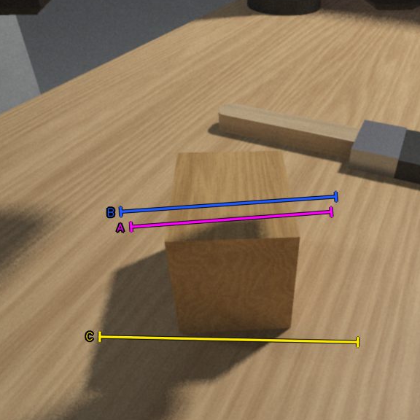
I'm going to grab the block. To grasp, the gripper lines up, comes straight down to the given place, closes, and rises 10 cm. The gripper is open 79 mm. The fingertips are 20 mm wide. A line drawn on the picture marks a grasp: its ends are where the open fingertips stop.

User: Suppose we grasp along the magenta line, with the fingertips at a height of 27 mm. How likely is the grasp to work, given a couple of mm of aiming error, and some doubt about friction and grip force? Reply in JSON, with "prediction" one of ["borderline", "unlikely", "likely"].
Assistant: {"prediction": "likely"}
